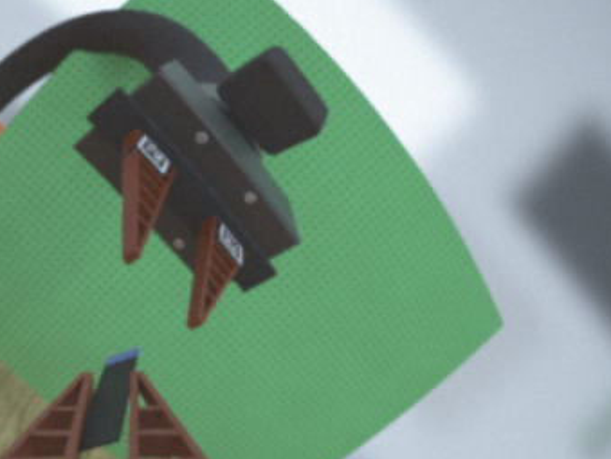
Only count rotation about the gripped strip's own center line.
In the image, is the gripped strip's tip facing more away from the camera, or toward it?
Away

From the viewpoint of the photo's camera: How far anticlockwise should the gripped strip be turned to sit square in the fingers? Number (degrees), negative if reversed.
-19.8

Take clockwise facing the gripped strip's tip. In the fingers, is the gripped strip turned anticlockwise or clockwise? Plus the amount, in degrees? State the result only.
19.8 degrees clockwise

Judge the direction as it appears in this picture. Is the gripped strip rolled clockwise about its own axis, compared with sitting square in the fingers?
No

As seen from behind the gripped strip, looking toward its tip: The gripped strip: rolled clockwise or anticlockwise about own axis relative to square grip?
Anticlockwise
